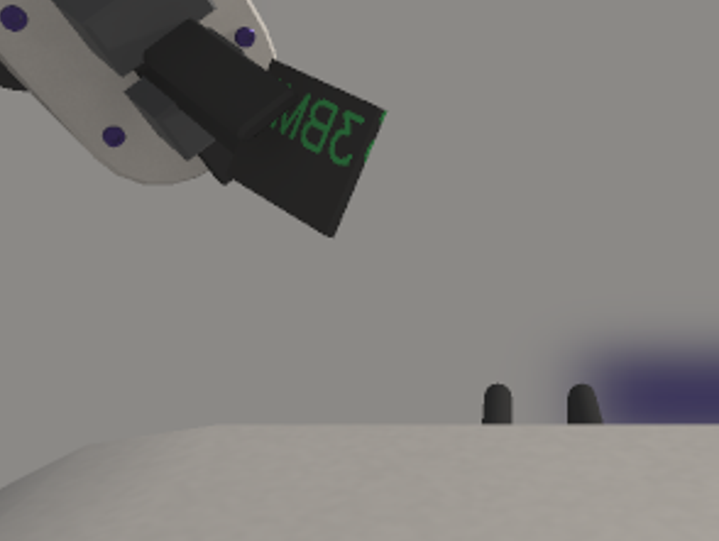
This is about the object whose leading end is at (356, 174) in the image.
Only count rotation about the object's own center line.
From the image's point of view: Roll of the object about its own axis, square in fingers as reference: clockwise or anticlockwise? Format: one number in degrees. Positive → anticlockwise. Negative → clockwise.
+30
